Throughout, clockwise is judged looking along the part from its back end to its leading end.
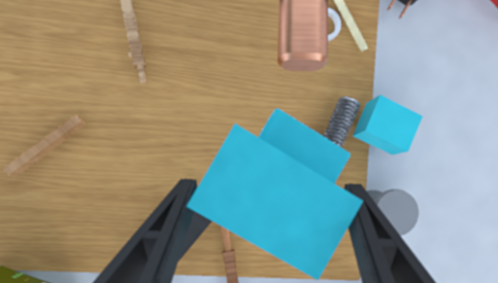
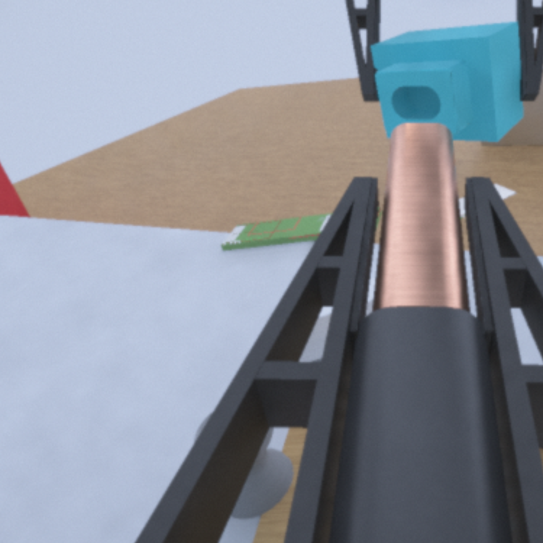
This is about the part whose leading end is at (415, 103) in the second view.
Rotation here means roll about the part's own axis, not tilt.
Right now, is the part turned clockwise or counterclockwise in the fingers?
Clockwise
